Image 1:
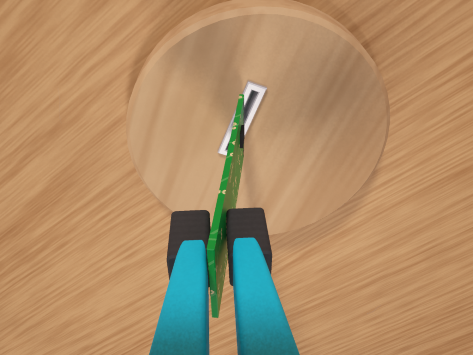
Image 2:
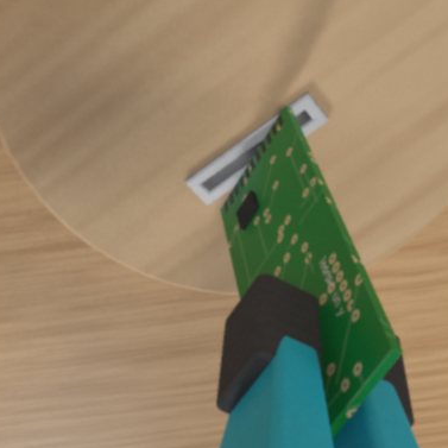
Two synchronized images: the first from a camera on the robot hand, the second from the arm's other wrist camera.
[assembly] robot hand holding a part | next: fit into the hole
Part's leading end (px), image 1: [241, 126]
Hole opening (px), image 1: [241, 122]
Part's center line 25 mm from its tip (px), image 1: [233, 171]
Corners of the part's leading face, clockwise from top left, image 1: [239, 93], [244, 94], [244, 155], [239, 155]
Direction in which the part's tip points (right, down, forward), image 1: [0.11, -0.63, 0.77]
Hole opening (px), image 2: [256, 152]
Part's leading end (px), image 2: [255, 159]
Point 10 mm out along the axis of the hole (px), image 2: [256, 177]
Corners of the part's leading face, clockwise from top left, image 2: [284, 104], [292, 108], [227, 211], [219, 208]
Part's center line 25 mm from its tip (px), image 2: [278, 233]
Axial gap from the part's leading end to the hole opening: 2.8 mm
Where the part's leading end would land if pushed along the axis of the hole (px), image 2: [254, 153]
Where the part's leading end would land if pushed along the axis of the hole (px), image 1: [241, 122]
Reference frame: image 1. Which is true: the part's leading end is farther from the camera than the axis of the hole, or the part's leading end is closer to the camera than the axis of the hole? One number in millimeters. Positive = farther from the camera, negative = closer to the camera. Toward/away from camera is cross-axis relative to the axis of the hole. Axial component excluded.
-0.3
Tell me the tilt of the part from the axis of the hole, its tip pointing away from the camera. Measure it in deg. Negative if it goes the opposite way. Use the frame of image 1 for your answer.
-2
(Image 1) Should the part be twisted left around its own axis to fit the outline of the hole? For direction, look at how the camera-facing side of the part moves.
No
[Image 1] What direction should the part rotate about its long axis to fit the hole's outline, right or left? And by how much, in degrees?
21° right
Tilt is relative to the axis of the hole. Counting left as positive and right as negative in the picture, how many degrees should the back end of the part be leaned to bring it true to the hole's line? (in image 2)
8°
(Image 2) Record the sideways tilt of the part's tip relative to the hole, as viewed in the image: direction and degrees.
Left, 8°
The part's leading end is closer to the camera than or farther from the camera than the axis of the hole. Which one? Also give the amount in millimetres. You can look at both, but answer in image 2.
0.2 mm farther
